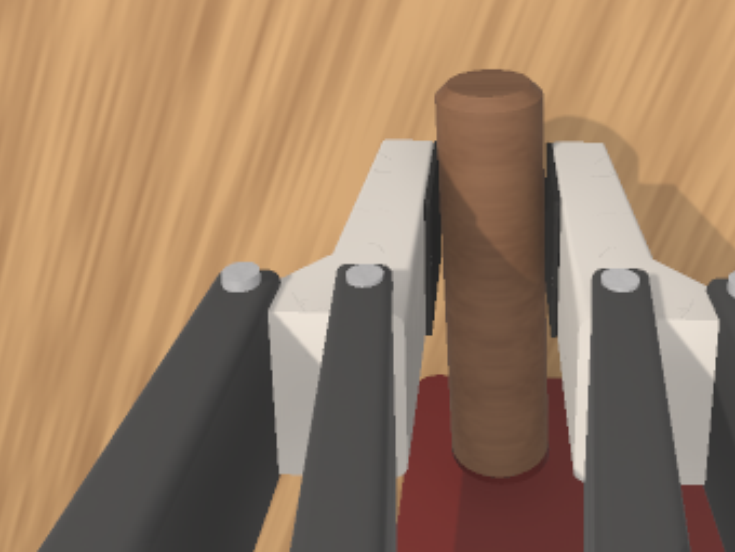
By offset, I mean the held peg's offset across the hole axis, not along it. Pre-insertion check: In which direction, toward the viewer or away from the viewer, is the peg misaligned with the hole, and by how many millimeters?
Toward the viewer, 4.1 mm

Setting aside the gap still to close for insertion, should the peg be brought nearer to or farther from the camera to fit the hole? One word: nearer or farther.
farther

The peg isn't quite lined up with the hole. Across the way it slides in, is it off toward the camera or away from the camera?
toward

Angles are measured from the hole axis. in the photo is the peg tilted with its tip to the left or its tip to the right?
right

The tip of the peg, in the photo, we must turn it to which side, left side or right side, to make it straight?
left
